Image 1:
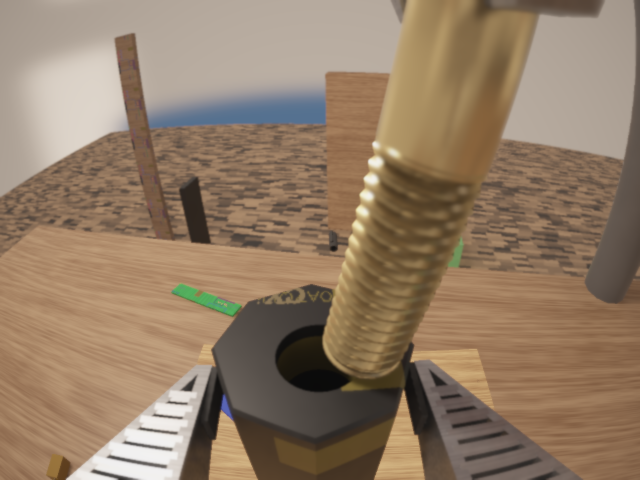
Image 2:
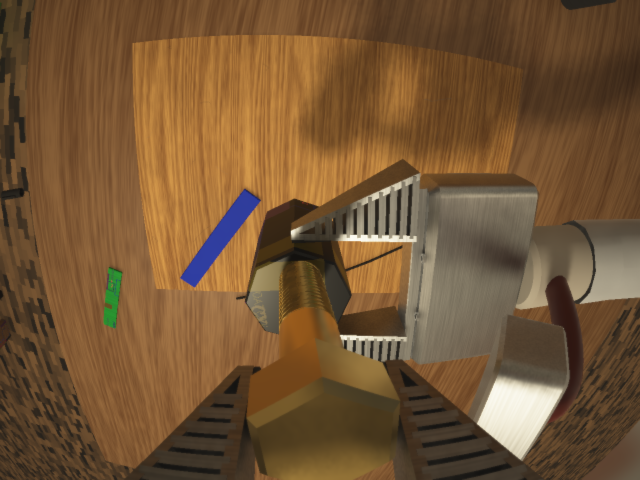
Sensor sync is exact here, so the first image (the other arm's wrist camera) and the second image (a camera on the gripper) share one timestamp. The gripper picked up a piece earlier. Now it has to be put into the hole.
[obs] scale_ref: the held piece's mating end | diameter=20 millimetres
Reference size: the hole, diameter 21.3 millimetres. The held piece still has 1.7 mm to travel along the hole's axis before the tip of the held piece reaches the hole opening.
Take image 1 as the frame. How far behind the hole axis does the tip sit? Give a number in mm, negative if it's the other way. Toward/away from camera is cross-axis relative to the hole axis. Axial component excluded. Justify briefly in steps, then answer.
Image 1: tip at (361, 346), hole at (319, 355)
Image 2: tip at (300, 280), hole at (303, 297)
Let g be the gap along the axis, d the offset away from image 1's camera, and s the offset to the right in image 1
s ≈ 10.1 mm
In image 1 it looks 2.0 mm out along the axis: 0.63 g + 0.77 d - 0.07 s = 2.0
In image 2 it looks -1.1 mm across the axis (right is positive): -1.0 d + 0.09 s = -1.1
Solving: g = 1.8 mm, d = 2.0 mm
So: +2.0
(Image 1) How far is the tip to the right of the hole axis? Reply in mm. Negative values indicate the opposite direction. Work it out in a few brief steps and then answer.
Tip at (361, 346), hole at (319, 355)
Gap along the axis ≈ 1.7 mm
Pushed straight in, it lands at (361, 351)
Its miss has a component of 42.0 px to the right
Scale that way ≈ 4.15 px/mm
Offset = 42.0 / 4.15 = 10.1 mm
So: +10.1
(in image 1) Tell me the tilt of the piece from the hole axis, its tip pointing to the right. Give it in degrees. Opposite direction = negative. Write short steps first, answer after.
Tip at (361, 346)
50 mm back along its center line: (433, 148)
If it were straight, that would be at (381, 138)
The difference has a component of 52.1 px to the right
At about 6.04 px/mm, that's 52.1 / 6.04 = 8.6 mm
Its back end leans asin(8.6 / 50) = 10° that way, so its tip points to the left
So: -10
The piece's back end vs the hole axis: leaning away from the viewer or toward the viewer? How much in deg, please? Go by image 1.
toward, 2°
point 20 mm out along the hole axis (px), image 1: (318, 293)
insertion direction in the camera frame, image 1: [0.00, 0.84, 0.54]
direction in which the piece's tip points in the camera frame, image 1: [-0.17, 0.81, 0.57]
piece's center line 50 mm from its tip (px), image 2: (308, 334)
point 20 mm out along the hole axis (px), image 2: (304, 322)
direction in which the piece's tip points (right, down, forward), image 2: [-0.10, -0.25, 0.96]
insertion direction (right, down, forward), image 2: [-0.06, -0.41, 0.91]
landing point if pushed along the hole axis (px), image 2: (300, 278)
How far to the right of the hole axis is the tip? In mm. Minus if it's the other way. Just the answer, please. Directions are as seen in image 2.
-1.2
